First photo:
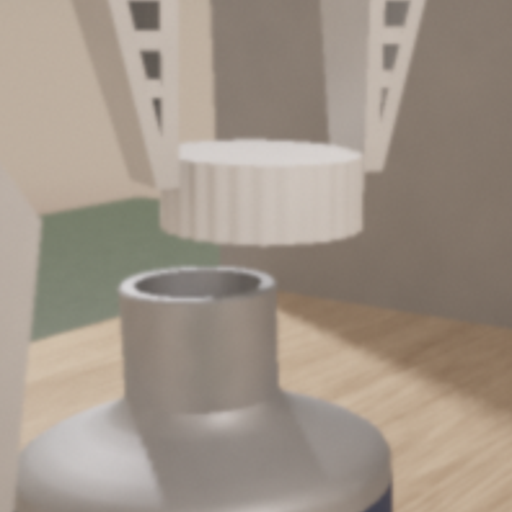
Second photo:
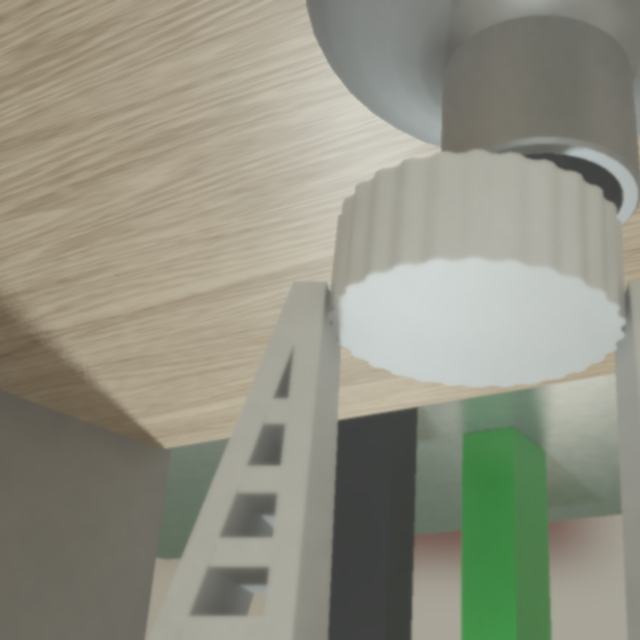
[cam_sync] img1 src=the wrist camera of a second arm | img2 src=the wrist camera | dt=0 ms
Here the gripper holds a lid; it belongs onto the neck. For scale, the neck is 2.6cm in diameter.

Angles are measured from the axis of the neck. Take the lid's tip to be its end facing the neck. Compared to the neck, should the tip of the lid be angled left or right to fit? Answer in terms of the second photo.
Left.
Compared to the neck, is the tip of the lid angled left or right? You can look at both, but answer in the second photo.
Right.
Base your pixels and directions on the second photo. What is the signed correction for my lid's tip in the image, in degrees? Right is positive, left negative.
-1.6°
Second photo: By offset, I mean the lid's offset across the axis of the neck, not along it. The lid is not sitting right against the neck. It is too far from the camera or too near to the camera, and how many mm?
Too near to the camera, by 9.2 mm.
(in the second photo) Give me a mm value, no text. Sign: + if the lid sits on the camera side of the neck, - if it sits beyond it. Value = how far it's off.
9.2
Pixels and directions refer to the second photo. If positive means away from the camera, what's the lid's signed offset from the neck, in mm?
-9.2 mm
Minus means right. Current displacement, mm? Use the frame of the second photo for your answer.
7.5 mm
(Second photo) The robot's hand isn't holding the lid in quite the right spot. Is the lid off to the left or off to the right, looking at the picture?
It's off to the left.
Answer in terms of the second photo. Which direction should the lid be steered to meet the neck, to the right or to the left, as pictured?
It should be steered to the right.
